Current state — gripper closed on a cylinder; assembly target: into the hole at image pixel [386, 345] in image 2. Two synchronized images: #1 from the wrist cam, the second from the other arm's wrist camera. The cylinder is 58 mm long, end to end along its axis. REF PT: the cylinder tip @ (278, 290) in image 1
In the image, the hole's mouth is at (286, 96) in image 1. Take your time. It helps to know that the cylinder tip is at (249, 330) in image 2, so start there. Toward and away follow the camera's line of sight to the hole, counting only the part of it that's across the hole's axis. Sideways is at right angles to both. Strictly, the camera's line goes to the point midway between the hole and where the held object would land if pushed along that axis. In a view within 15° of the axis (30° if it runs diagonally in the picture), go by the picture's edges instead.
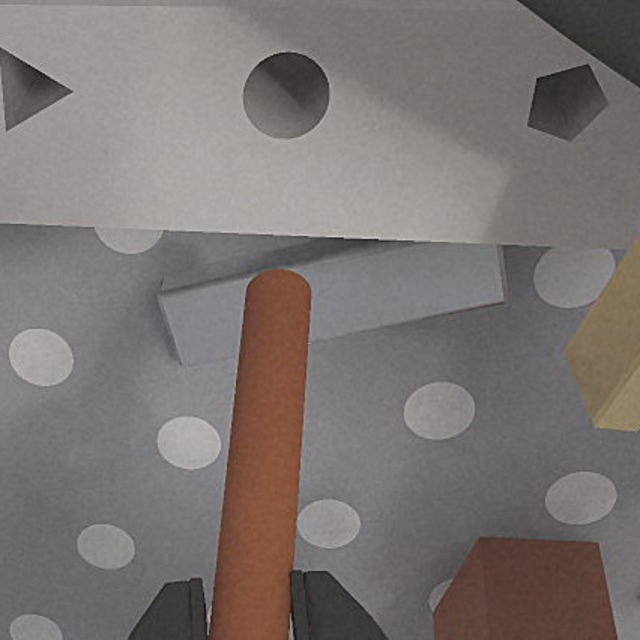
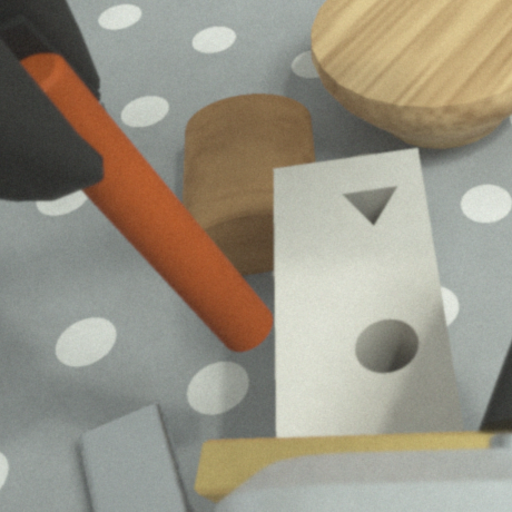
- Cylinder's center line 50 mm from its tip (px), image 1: (250, 611)
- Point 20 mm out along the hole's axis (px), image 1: (275, 160)
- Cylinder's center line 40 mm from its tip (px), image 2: (112, 173)
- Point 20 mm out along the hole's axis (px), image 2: (373, 272)
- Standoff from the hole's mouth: 12 mm
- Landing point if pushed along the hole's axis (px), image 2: (264, 372)
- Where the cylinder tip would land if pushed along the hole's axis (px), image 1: (284, 248)

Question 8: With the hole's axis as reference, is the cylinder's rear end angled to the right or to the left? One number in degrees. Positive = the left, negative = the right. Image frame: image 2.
14.4
